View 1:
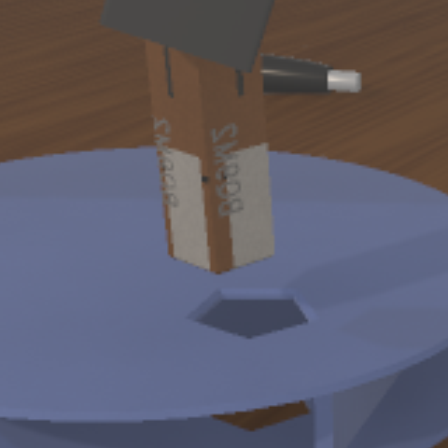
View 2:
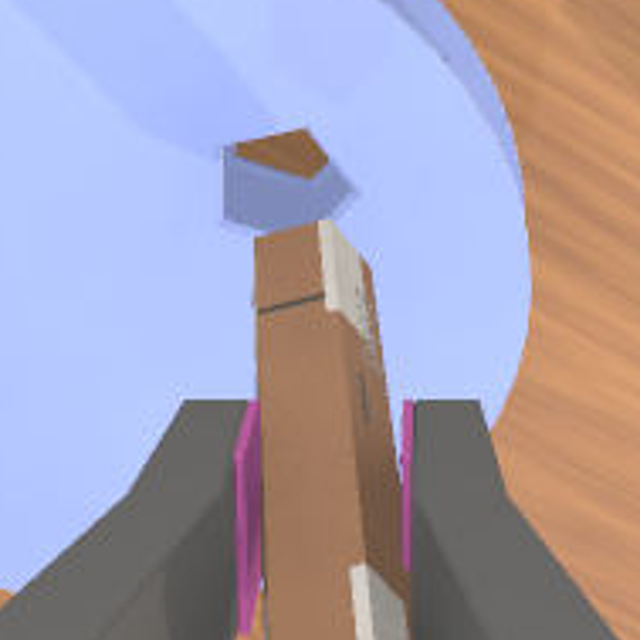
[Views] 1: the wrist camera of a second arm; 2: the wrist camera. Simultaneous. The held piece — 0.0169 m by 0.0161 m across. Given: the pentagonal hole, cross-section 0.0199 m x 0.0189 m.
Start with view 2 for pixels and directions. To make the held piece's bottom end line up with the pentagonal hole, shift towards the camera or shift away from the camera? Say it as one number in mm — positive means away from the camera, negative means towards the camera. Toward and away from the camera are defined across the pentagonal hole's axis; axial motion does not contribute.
-4

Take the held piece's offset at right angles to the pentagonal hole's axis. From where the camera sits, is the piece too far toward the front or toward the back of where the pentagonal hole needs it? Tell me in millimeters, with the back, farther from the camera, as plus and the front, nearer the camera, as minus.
+4 mm

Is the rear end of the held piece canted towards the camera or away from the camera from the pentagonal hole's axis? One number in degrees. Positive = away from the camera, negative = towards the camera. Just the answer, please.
1

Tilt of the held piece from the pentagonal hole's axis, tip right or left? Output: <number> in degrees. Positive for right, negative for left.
-7
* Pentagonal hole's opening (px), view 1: (254, 310)
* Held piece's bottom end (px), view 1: (224, 250)
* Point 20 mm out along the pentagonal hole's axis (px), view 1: (251, 197)
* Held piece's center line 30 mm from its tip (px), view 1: (208, 74)
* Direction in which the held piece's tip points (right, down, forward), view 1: [0.00, 0.87, 0.50]
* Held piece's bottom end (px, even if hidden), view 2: (306, 264)
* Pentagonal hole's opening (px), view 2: (281, 189)
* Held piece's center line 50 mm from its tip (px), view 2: (328, 541)
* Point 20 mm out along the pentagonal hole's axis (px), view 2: (268, 271)
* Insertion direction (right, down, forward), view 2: [0.00, -0.51, 0.86]
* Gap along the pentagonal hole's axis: 12 mm
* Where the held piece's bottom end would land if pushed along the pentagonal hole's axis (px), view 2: (312, 215)
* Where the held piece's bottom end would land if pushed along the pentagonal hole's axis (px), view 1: (226, 320)
